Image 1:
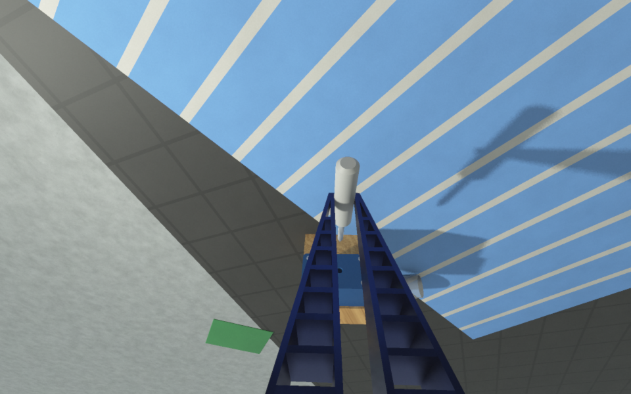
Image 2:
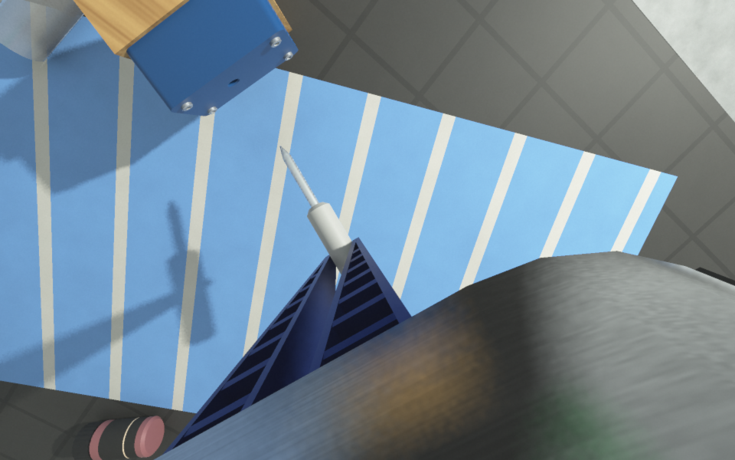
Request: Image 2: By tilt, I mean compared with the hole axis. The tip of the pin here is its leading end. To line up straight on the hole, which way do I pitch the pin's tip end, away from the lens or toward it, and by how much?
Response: Toward the lens, 18°
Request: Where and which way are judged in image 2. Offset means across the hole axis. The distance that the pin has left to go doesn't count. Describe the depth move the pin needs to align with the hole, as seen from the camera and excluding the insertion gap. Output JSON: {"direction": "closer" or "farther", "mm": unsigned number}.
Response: {"direction": "closer", "mm": 2.0}
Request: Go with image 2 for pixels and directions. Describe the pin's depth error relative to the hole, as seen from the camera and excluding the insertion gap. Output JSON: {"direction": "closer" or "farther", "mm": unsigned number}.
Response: {"direction": "farther", "mm": 2.0}
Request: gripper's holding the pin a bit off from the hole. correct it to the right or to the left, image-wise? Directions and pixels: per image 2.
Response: to the left
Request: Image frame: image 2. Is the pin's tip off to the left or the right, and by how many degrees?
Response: The right, 4°
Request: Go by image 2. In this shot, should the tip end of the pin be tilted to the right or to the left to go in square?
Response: It should be tilted to the left.
